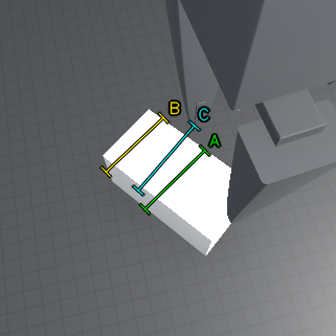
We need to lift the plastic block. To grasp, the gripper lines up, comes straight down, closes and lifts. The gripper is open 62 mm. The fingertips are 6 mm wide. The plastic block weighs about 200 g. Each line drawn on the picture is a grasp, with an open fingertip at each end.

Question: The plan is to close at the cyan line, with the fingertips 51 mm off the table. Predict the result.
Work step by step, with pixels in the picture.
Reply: Open fingertips: [138, 190] and [194, 125]
Way in: clear.
Between the pads: nothing. They close 3 mm short of it.
Answer: The fingers miss it, and close on air.
